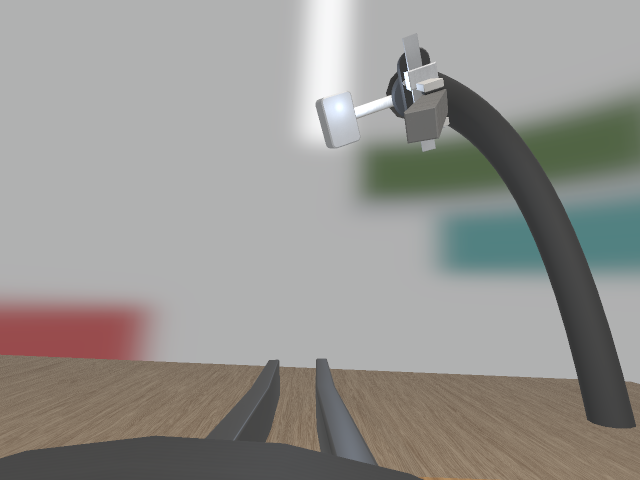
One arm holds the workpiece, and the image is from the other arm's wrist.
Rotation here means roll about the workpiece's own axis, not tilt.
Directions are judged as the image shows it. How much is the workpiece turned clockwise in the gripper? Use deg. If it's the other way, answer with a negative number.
4
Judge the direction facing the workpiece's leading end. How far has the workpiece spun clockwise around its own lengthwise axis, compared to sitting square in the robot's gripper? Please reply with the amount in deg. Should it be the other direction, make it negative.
4
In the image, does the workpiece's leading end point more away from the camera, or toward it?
toward
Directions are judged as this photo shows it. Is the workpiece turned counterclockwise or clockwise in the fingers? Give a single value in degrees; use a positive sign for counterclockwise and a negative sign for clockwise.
-4
